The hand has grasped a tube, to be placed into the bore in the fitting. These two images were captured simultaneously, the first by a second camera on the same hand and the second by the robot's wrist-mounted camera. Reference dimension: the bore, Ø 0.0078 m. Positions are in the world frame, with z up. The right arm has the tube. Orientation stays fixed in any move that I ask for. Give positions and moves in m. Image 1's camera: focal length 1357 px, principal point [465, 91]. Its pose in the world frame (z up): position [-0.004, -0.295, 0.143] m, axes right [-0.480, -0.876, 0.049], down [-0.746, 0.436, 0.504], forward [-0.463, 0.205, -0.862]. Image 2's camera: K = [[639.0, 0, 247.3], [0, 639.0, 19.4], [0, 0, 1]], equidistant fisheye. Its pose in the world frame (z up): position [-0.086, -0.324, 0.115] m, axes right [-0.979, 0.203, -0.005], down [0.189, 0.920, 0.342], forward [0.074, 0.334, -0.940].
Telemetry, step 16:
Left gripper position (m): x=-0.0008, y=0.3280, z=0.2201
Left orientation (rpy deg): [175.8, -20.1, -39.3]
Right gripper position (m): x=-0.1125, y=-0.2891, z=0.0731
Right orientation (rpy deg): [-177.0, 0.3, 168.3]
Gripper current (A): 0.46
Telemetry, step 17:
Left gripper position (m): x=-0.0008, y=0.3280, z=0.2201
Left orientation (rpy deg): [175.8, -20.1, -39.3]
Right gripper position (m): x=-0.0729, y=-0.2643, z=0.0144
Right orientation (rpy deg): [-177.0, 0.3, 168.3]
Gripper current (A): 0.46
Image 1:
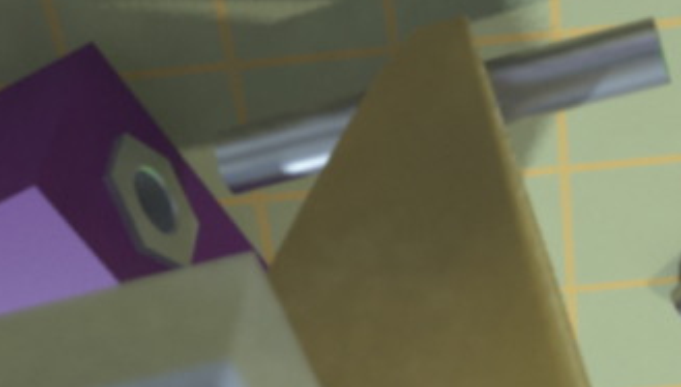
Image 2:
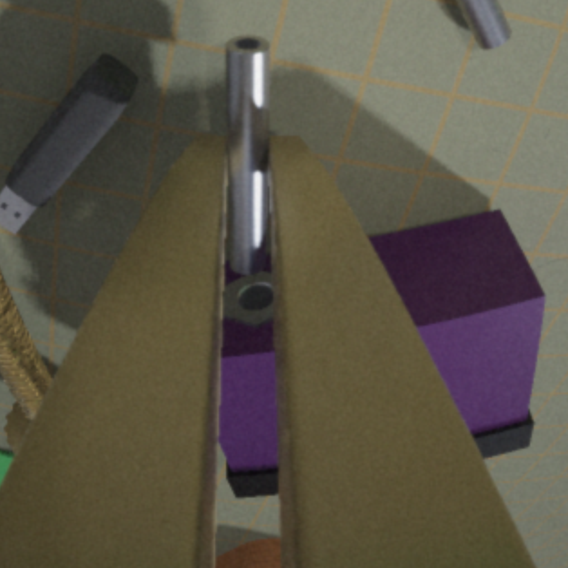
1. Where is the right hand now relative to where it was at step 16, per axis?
x=0.0396, y=0.0248, z=-0.0587

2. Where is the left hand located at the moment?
x=-0.0008, y=0.3280, z=0.2201
